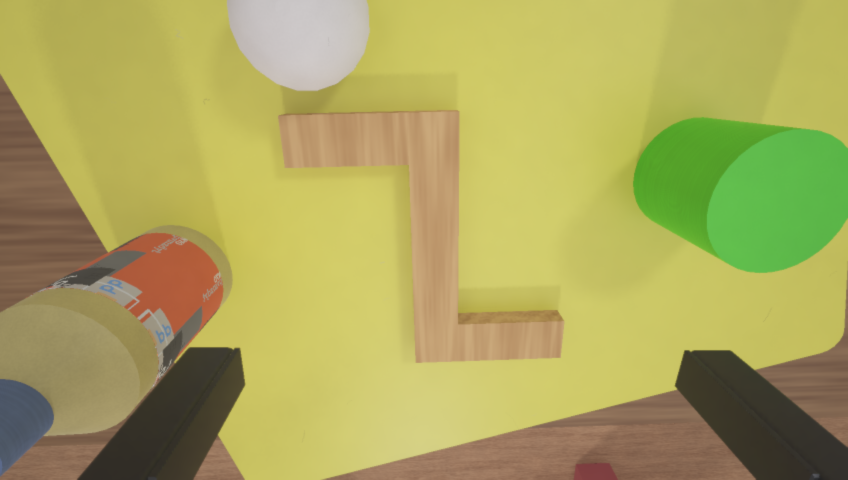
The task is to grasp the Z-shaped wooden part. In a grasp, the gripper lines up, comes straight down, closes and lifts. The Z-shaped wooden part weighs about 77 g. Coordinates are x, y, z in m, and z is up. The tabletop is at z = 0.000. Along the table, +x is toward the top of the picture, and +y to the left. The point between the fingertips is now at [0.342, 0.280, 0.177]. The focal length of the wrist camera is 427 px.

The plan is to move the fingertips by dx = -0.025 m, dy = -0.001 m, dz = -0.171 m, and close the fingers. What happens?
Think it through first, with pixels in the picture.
Open fingertips: [353, 227] and [510, 229]
Their height above the table: 0.006 m
Way in: clear.
The fingers overlap it by 0.009 m from their tips.
Width at the pads: 0.028 m
Once gripped, the pads press on it head-on.
Weight: about 77 g
Center of mass: [434, 246], 0.011 m horizontally from the middle of where it's gripped
The pads can hold that.
Answer: It's held firmly, and lifts cleanly.

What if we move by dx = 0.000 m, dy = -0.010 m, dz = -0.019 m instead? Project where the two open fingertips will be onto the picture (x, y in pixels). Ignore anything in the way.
[306, 321] and [673, 324]

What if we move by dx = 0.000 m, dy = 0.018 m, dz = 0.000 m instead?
[159, 366] and [600, 367]
